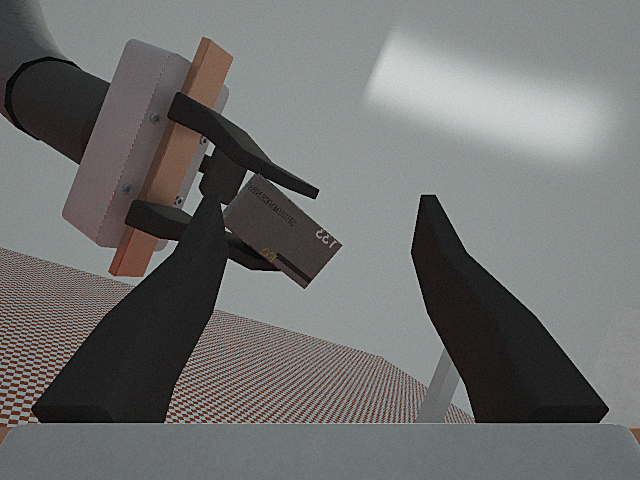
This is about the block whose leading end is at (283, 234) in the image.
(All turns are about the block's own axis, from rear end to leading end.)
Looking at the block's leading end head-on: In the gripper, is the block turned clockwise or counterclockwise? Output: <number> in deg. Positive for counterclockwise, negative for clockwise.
-16.4
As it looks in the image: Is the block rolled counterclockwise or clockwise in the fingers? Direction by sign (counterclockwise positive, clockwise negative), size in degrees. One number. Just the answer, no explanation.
-16.4
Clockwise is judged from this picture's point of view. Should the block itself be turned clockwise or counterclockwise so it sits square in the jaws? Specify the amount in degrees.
16.4° counterclockwise
